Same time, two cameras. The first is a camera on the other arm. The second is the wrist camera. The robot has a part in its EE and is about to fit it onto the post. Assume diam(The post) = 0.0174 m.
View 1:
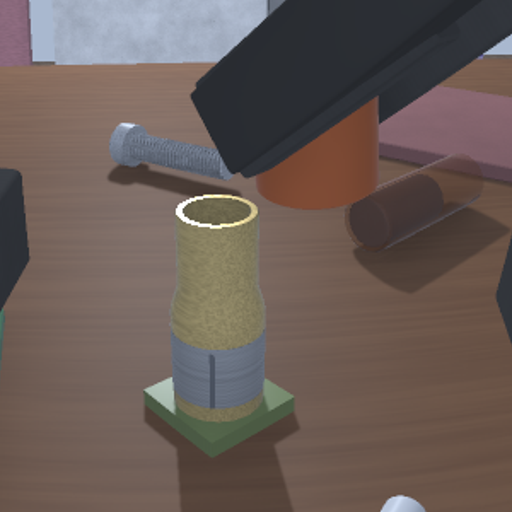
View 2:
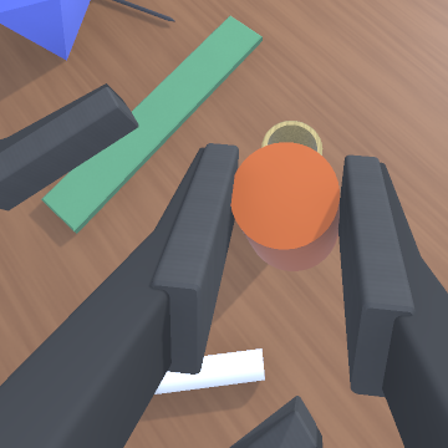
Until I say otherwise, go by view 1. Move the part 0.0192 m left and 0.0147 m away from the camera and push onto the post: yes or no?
No. Swing the part's top 5 degrees right and 4 degrees away from the camera, pivoting on its bottom. Then make that move, and guide it straight on.
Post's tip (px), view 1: (216, 210)
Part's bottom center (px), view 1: (317, 181)
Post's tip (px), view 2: (292, 147)
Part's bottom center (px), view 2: (292, 222)
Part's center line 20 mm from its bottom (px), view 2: (285, 196)
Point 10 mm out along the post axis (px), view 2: (293, 133)
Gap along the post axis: 0.0124 m
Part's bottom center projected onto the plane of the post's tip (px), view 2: (291, 234)
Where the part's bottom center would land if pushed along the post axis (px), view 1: (314, 243)
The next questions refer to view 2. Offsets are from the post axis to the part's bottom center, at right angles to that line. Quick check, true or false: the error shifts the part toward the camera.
True
